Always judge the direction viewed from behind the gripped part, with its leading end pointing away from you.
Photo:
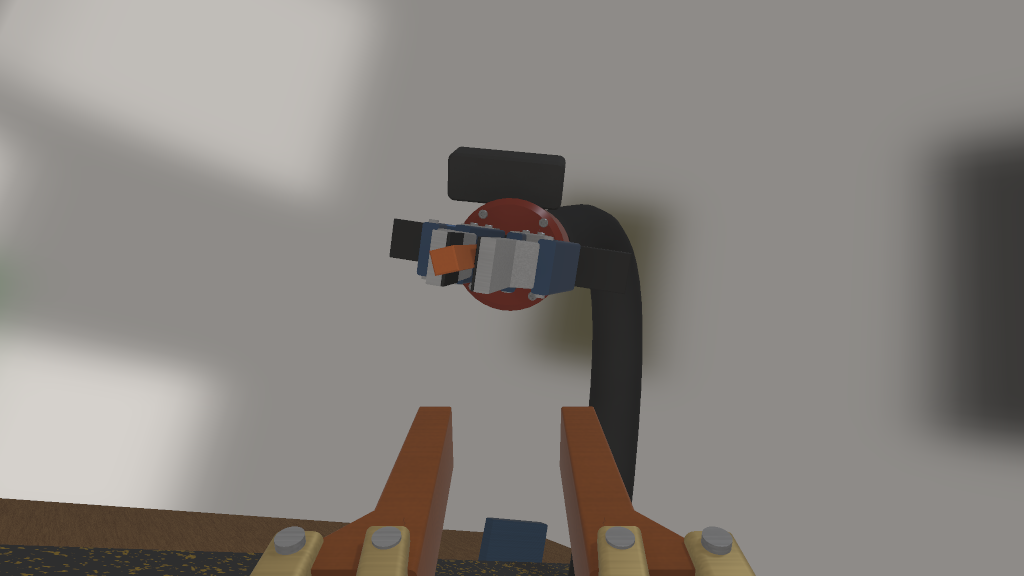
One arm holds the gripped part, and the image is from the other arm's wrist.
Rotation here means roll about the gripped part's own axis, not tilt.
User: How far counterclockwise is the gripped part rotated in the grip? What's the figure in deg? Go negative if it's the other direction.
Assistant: -21.3
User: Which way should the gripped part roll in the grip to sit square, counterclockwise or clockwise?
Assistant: Counterclockwise
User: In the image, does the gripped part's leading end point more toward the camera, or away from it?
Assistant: Toward
